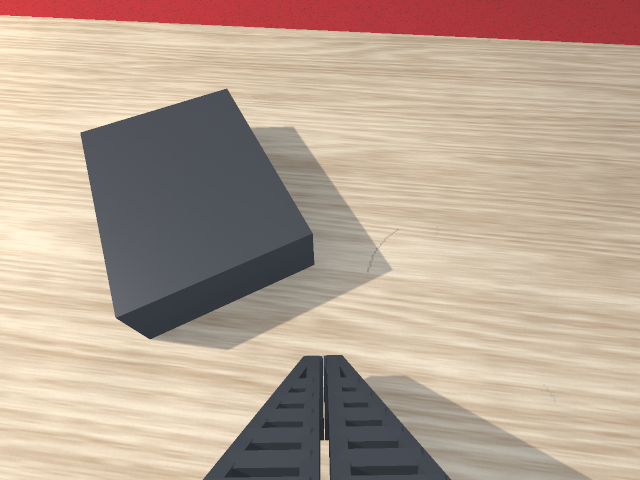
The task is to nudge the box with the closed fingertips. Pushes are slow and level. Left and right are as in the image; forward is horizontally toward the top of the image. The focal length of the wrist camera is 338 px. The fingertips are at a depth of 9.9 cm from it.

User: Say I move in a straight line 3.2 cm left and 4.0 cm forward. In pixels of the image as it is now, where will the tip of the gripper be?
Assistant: [232, 247]

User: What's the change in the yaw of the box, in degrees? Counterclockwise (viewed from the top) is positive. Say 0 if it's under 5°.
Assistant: 0

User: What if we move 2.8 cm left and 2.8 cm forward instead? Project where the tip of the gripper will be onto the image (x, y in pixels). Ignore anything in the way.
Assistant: [241, 277]
